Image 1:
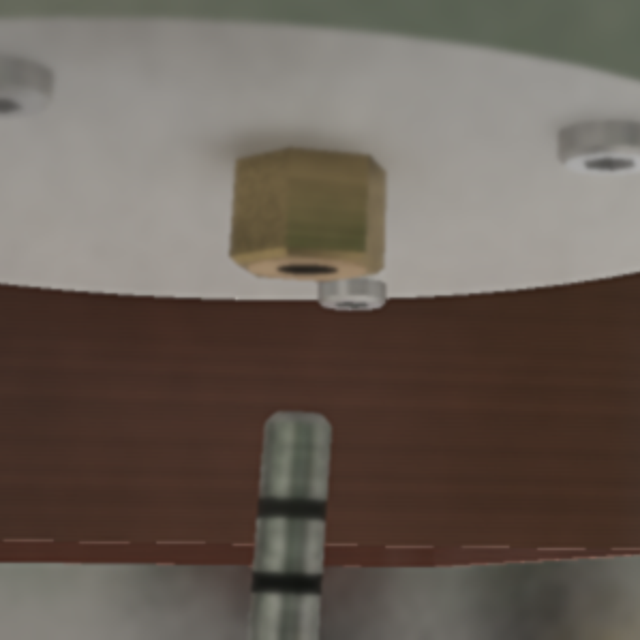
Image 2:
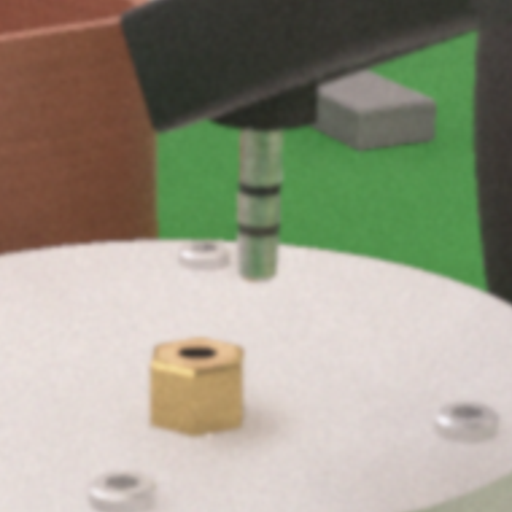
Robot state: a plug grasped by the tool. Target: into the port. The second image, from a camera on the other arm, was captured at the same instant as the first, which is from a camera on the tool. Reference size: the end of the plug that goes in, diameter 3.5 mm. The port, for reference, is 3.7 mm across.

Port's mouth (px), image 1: [307, 269]
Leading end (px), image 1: [299, 414]
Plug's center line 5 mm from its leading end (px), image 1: [291, 515]
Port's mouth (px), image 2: [197, 353]
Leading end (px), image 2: [257, 279]
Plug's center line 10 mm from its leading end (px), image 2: [260, 165]
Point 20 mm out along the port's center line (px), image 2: [197, 136]
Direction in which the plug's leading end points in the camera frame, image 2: [0.00, 0.92, 0.40]
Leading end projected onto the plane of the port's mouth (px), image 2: [256, 376]
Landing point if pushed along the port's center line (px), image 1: [306, 243]
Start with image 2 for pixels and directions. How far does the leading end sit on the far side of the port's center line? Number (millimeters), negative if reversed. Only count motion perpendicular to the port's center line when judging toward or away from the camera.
-5.8
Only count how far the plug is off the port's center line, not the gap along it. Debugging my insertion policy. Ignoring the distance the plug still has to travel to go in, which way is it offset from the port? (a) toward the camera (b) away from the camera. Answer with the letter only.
a
